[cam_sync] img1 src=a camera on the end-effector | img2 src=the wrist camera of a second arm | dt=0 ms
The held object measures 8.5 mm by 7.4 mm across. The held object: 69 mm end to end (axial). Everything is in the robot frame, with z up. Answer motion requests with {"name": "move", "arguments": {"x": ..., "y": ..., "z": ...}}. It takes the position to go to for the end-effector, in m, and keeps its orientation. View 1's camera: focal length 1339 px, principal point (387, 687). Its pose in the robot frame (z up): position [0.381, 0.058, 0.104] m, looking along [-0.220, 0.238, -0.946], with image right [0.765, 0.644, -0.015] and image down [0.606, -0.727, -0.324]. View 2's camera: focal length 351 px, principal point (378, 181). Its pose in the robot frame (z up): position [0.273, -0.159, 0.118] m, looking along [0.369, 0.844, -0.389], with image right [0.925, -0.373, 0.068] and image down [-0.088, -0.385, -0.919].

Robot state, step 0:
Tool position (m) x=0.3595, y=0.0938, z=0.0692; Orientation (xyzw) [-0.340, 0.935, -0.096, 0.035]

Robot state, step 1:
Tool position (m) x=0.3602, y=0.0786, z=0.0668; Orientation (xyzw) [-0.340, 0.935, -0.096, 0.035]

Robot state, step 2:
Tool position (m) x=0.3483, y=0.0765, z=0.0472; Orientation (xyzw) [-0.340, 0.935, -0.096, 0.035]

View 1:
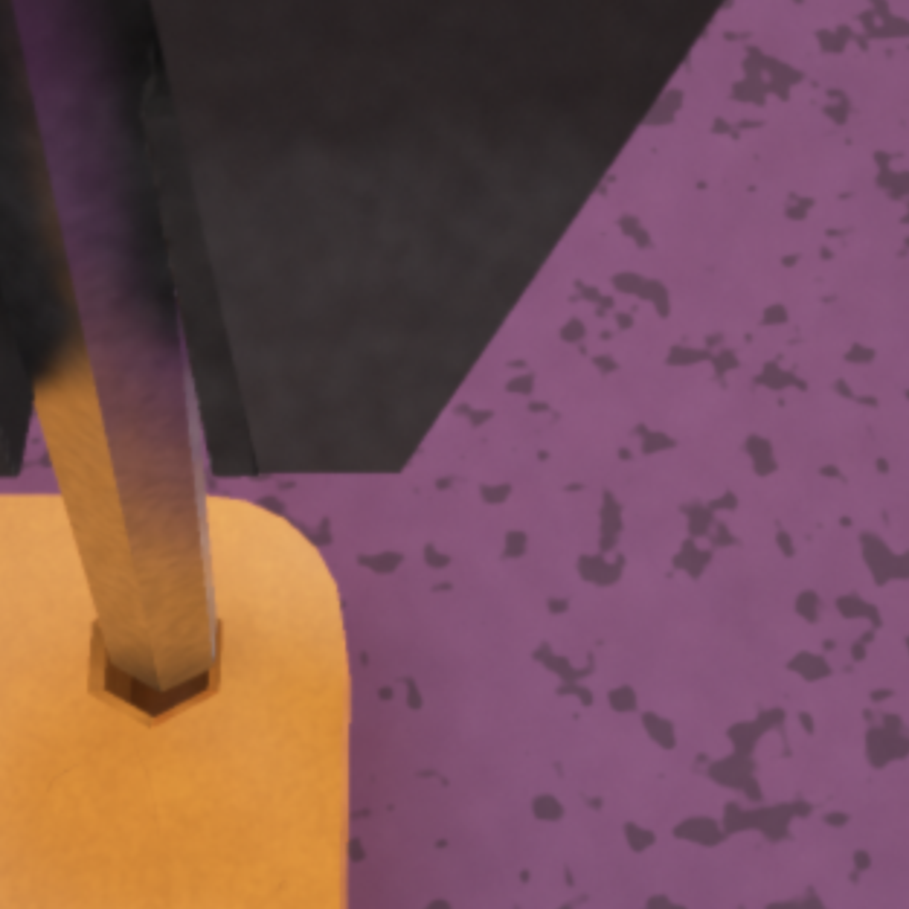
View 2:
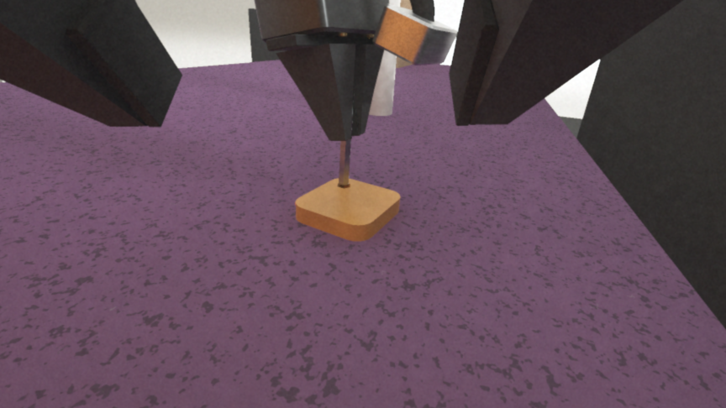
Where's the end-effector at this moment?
x=0.3483, y=0.0765, z=0.0472
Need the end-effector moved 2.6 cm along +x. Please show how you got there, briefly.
Now at x=0.3483, y=0.0765, z=0.0472
Move by x=0.0260, y=0.0000, z=0.0000
x: 0.3483 + 0.0260 = 0.3743
y: 0.0765 + 0.0000 = 0.0765
z: 0.0472 + 0.0000 = 0.0472
Final answer: {"name": "move", "arguments": {"x": 0.3743, "y": 0.0765, "z": 0.0472}}
